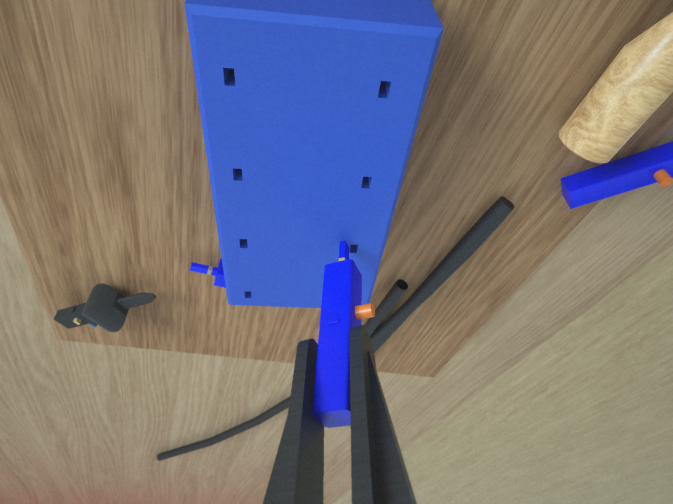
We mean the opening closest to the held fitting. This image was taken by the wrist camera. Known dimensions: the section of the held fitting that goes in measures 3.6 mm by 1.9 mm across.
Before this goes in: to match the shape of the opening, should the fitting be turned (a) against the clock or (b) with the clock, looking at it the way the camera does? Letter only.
b

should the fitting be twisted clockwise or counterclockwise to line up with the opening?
clockwise

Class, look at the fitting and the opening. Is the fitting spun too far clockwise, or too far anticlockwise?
anticlockwise

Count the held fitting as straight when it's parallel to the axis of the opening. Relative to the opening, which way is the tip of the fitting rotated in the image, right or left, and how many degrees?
Right, 4 degrees

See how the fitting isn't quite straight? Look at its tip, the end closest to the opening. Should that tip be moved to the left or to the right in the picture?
Left

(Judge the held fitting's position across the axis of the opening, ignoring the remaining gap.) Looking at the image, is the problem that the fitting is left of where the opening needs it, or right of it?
It's left of it.

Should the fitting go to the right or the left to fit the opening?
It should go to the right.

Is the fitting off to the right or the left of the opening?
It's off to the left.

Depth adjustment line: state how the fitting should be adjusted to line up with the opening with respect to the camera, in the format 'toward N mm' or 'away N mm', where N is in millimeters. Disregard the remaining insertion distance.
away 3 mm

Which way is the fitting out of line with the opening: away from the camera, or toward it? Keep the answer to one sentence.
It is out of line toward the camera.

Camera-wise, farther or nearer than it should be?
Nearer
